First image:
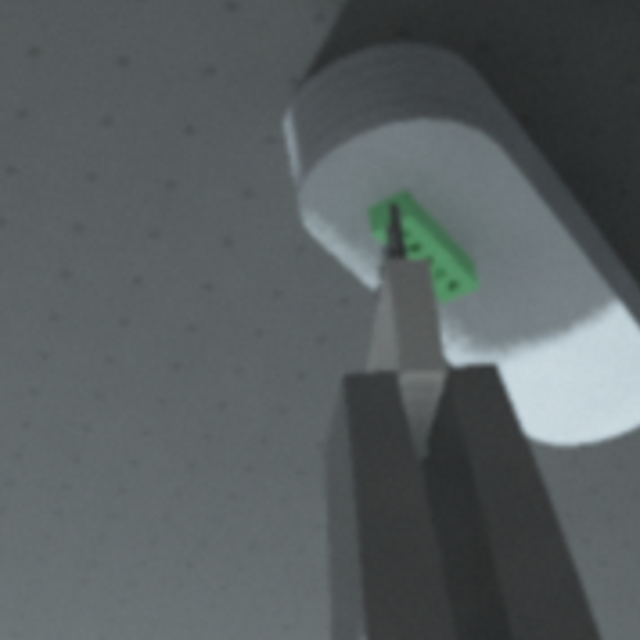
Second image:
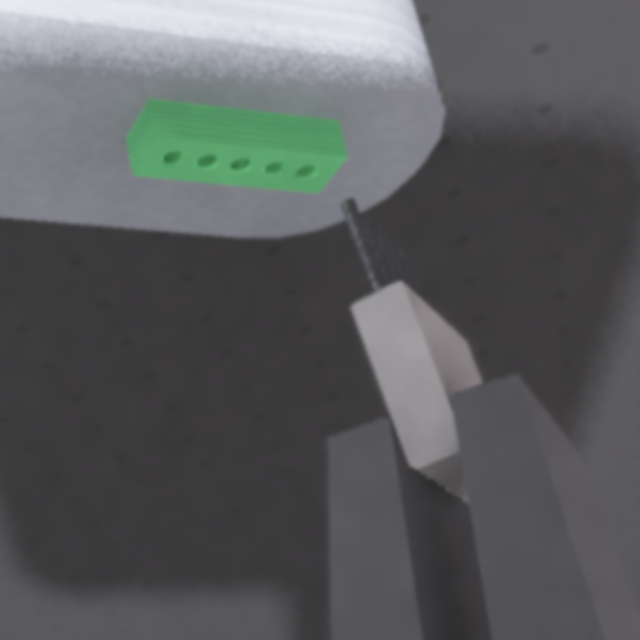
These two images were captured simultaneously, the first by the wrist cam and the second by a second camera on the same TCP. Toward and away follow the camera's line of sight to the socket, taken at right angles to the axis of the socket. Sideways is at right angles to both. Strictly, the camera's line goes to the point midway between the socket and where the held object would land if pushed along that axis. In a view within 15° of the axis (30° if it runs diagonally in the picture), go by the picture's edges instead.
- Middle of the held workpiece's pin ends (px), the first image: (387, 248)
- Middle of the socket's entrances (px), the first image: (428, 261)
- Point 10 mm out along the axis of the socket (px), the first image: (447, 349)
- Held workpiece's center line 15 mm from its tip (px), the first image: (406, 384)
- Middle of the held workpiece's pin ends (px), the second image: (374, 228)
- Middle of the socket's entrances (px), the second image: (241, 166)
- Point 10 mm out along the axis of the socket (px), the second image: (270, 291)
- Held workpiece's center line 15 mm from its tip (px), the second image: (447, 420)
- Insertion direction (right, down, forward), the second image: [-0.13, -0.91, 0.39]
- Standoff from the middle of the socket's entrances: 4.2 mm
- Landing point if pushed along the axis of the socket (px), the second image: (360, 178)
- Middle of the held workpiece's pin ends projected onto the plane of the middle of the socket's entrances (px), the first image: (379, 212)
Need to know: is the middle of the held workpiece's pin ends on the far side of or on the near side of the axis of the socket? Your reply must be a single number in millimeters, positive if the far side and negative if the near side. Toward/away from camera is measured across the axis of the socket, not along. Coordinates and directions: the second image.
5.6
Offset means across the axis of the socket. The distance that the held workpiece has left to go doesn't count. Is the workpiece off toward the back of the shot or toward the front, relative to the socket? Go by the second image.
Toward the back
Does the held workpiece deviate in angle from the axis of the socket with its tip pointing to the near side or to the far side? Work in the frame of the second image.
Near side
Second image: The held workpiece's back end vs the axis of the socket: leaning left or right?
Right
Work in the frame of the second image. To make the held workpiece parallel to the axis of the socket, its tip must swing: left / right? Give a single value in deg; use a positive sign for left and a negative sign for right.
-5
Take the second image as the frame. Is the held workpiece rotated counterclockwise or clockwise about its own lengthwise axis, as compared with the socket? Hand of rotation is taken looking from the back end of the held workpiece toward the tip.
Clockwise
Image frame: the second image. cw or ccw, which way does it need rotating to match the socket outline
ccw
